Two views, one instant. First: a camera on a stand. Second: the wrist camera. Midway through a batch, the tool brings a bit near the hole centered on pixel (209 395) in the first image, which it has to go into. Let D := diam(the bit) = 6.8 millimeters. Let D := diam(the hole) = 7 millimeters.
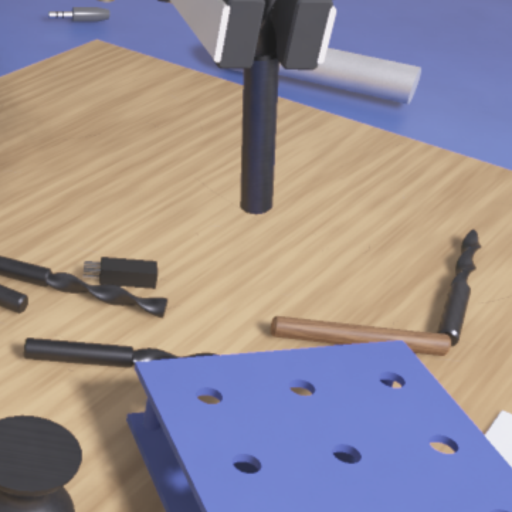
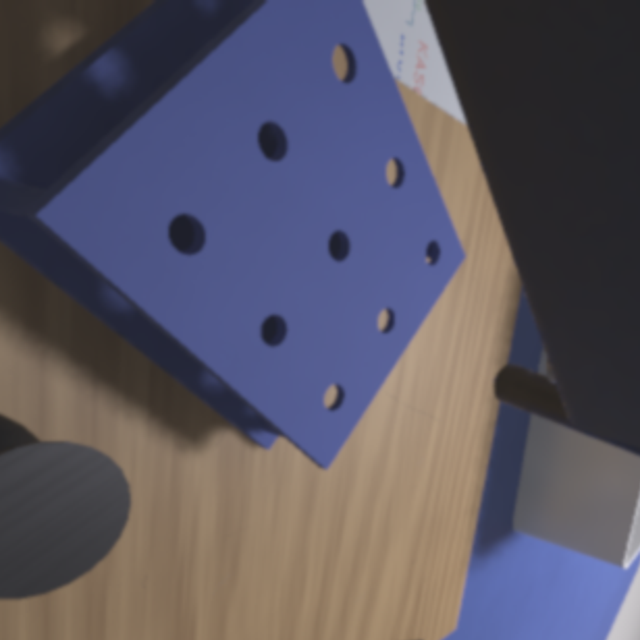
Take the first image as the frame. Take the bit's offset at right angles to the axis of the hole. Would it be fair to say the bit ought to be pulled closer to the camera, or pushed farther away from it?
pushed
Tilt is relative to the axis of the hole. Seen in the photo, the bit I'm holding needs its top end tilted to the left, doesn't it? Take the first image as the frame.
No
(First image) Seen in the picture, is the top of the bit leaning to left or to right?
left
